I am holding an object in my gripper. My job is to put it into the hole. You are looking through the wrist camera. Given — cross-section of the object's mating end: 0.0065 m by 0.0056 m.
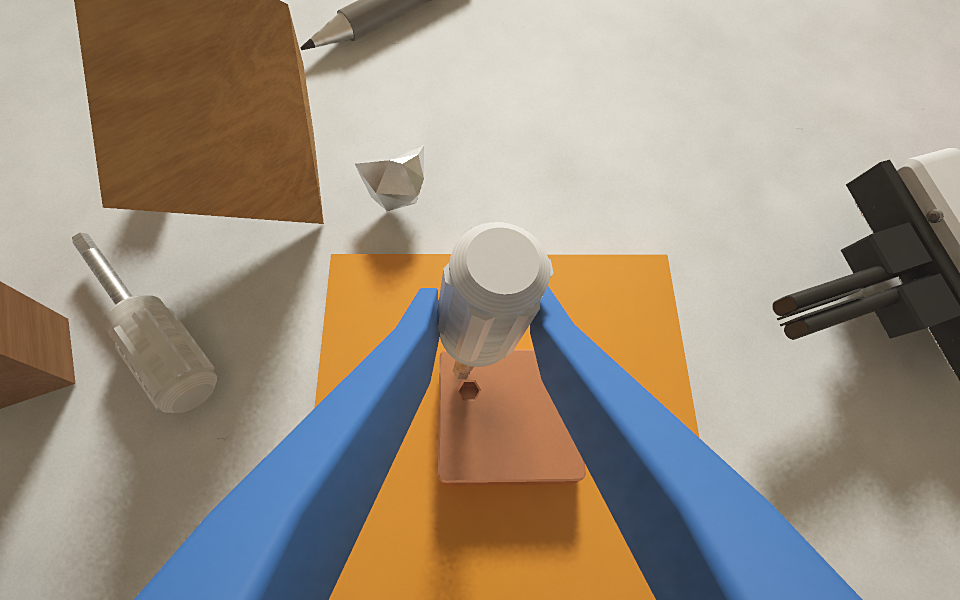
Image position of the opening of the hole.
(469, 390)
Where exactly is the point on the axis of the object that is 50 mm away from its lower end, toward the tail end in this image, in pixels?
(479, 323)
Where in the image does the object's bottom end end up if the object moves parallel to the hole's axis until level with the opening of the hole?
(461, 374)
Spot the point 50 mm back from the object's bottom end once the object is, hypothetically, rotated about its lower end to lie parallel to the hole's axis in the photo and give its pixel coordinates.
(462, 318)
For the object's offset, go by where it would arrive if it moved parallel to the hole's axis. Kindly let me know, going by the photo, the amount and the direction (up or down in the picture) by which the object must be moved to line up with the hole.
Down, 6 mm
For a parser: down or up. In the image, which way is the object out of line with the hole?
up
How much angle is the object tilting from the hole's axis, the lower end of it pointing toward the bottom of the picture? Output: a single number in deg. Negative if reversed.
-1
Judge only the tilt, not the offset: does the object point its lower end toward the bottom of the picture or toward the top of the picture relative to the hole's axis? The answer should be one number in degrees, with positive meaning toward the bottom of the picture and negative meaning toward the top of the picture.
-1
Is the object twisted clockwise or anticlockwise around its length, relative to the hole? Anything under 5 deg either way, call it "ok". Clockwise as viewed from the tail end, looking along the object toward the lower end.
ok
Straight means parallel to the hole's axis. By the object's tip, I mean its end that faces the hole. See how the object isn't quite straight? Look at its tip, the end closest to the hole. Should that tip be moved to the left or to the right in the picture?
Right
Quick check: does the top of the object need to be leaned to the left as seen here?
Yes.
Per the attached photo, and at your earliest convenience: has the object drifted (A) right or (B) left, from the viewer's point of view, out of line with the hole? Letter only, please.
B
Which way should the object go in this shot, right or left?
It should go right.
